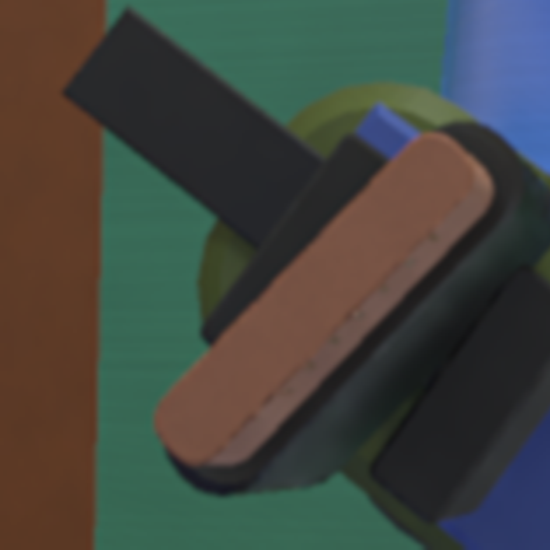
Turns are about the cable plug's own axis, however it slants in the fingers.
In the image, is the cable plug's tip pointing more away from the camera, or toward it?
Toward
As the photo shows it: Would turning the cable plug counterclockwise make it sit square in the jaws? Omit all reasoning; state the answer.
Yes
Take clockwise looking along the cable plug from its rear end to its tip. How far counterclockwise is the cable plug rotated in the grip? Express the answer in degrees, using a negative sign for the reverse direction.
8
